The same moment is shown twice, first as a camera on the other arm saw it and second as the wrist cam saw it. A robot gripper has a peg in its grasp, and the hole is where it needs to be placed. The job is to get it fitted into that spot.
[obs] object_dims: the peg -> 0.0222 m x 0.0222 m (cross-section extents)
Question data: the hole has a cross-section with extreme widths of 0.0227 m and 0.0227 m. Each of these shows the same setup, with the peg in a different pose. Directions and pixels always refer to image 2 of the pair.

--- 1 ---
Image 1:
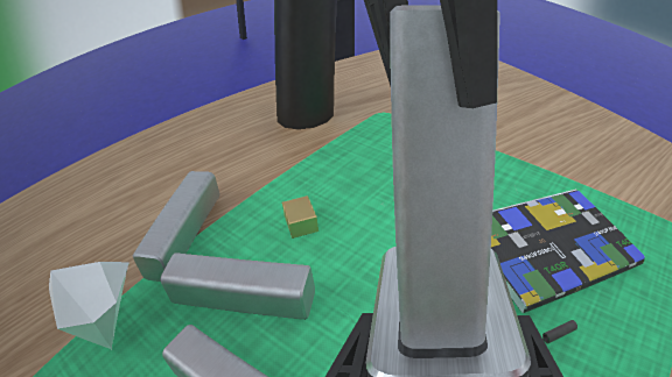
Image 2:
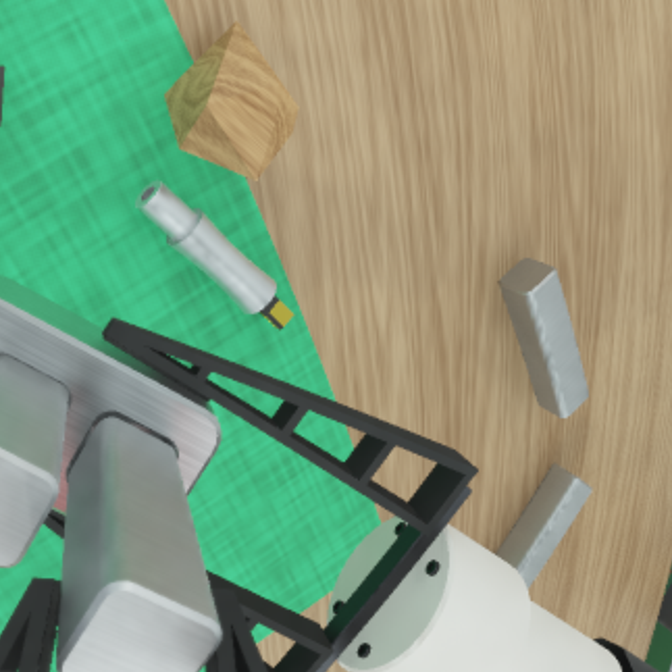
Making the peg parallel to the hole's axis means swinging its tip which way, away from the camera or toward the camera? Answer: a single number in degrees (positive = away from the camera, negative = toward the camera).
0.0
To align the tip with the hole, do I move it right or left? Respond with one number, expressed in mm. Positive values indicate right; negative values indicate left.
0.0
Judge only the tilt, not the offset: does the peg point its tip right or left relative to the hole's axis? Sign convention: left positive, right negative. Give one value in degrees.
0.0
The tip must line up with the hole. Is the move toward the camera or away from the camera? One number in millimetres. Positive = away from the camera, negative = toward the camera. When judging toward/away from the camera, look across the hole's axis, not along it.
+0.1
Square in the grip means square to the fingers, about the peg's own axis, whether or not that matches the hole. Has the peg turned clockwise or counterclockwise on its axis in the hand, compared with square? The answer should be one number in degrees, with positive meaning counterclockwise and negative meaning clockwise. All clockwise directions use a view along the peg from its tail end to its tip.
-26.6
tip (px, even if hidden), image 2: [122, 466]
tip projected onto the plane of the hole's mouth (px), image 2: [121, 464]

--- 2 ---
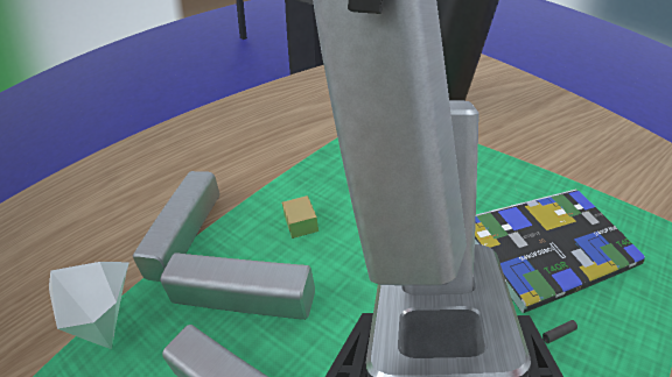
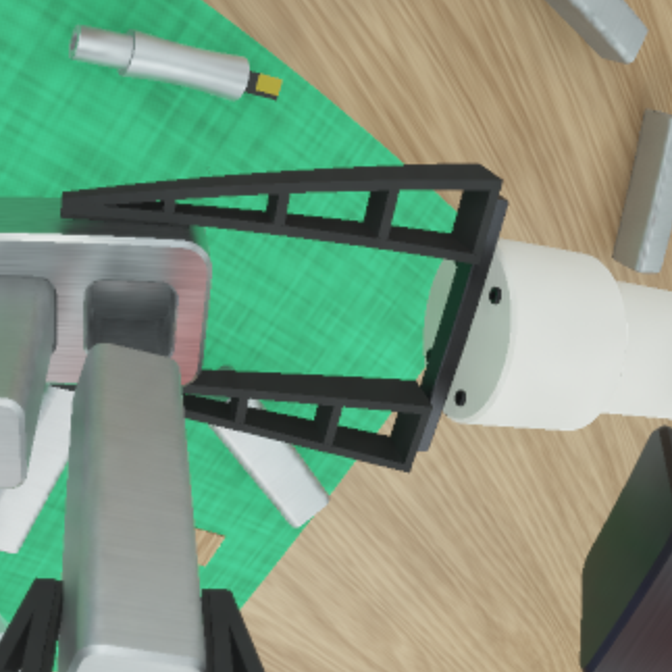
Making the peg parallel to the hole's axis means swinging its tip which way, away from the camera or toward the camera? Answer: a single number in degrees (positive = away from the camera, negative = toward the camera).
+7.5
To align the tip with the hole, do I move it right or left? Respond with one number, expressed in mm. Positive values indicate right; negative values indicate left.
+0.5
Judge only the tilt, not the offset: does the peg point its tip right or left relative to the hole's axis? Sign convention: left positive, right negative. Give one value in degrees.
+1.9
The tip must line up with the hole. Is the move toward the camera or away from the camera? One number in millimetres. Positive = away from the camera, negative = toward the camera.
-5.6
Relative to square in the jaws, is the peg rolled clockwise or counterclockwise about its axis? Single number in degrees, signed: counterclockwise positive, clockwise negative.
-14.7
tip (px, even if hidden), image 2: [125, 383]
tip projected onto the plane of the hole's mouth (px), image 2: [127, 342]

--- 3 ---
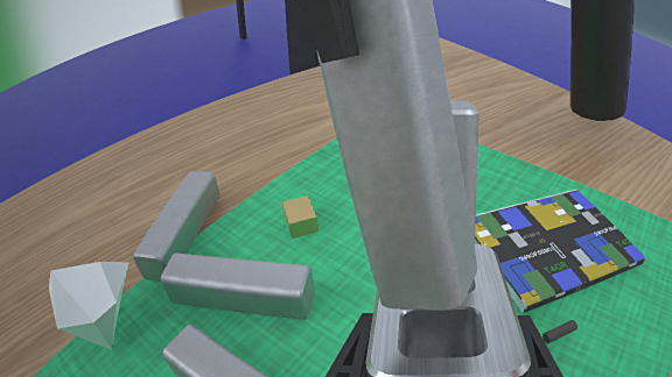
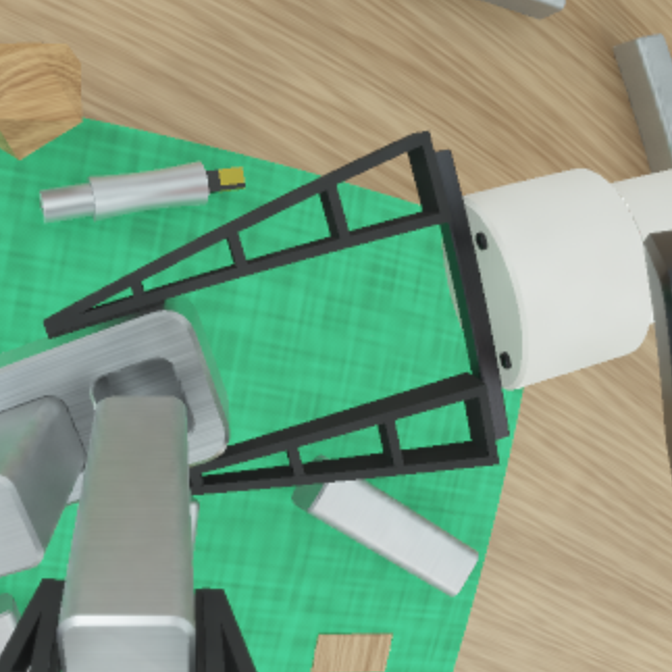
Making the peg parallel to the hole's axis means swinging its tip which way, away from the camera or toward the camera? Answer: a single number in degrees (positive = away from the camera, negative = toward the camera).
+8.2
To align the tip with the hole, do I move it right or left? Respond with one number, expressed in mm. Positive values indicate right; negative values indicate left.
-1.8
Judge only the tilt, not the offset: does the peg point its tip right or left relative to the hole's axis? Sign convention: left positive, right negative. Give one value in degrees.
+5.9
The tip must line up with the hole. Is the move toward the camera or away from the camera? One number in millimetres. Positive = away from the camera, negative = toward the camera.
-2.2
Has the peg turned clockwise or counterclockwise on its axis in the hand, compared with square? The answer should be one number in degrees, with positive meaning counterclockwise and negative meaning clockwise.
+4.8
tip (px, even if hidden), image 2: [141, 434]
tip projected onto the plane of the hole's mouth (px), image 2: [146, 418]

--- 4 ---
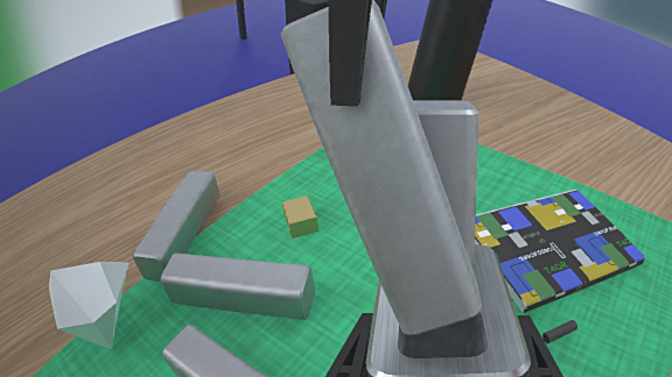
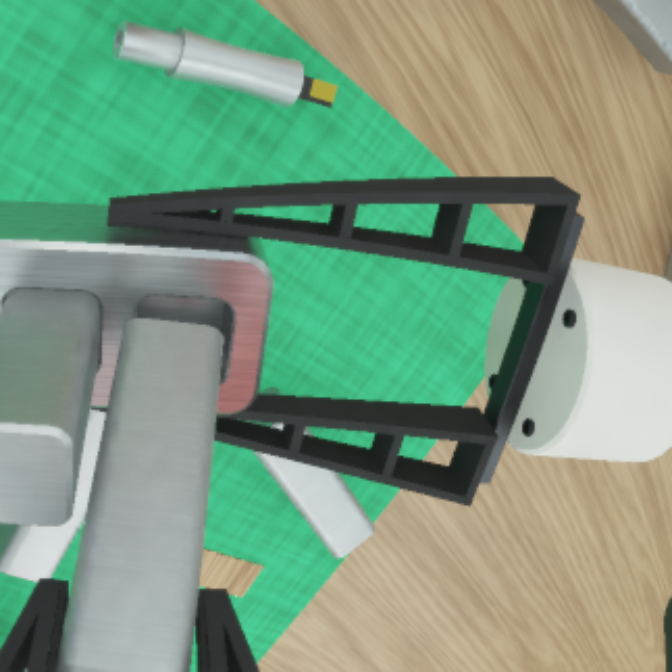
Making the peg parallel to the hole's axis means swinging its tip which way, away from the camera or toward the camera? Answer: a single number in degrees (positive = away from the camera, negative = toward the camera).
+18.6
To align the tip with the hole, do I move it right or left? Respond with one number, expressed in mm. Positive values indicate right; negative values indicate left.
+2.3
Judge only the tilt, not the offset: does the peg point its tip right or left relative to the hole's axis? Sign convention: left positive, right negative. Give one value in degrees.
-6.2
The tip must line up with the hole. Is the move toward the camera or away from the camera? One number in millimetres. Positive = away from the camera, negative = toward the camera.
+0.4
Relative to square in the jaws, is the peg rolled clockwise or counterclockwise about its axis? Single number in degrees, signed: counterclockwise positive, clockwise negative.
+0.8
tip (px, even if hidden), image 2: [172, 352]
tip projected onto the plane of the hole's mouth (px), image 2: [172, 341]
